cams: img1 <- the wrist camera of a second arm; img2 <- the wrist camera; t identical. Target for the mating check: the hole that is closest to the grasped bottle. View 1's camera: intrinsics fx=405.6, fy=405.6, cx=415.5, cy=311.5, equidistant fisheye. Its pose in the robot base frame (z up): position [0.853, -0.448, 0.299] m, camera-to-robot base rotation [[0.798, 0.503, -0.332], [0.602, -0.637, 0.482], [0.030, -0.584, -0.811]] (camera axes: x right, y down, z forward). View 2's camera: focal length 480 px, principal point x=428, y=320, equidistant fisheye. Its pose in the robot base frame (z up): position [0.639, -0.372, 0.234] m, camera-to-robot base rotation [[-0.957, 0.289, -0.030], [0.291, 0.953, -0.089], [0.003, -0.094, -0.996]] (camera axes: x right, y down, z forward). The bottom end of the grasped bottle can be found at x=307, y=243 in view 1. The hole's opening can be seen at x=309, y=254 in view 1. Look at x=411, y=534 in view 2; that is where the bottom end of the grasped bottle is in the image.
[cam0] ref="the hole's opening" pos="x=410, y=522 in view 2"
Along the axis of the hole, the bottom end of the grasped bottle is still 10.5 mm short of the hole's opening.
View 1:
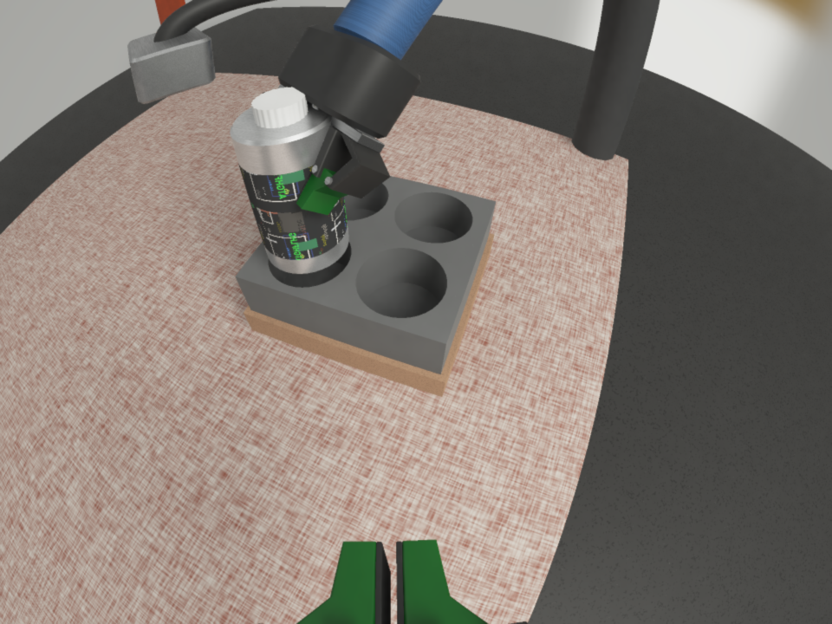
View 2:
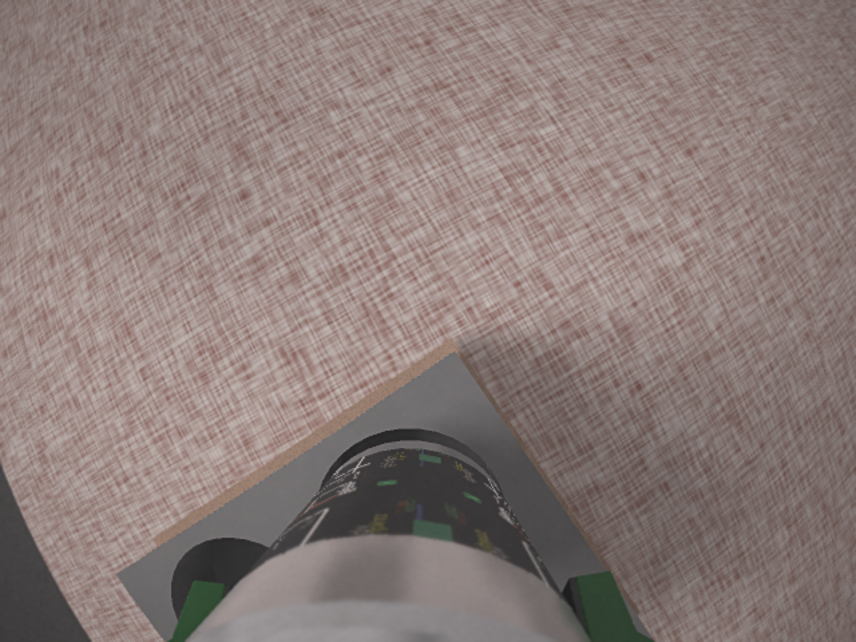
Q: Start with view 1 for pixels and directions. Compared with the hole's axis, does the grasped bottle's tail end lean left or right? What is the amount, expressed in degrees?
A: 0°
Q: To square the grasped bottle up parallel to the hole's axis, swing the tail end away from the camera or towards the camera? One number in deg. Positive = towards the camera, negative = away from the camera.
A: 0
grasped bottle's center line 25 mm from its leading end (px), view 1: x=302, y=219
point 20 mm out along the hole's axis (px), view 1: x=305, y=236
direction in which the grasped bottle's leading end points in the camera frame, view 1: [-0.03, 0.58, 0.81]
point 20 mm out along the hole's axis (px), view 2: x=408, y=542
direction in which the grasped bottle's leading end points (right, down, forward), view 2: [0.00, 0.09, 1.00]
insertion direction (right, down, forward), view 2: [0.00, 0.09, 1.00]
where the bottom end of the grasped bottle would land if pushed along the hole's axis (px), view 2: x=412, y=524
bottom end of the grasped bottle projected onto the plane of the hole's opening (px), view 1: x=309, y=253
